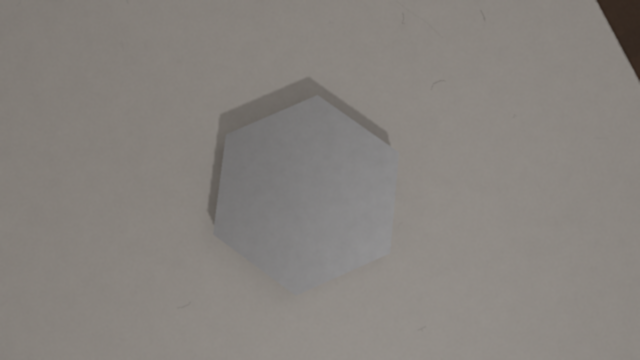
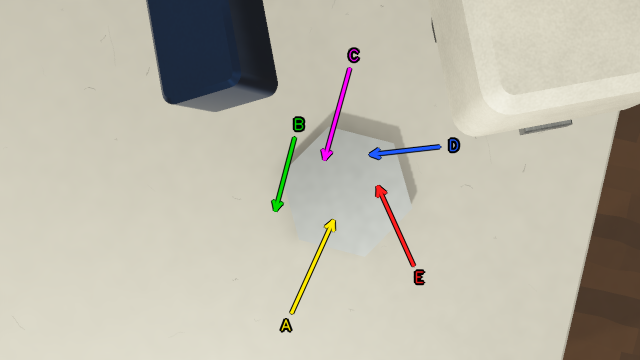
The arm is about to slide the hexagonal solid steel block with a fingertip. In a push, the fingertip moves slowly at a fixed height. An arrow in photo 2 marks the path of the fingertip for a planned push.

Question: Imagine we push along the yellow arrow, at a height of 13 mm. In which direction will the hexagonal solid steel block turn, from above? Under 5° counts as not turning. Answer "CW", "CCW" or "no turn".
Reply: no turn
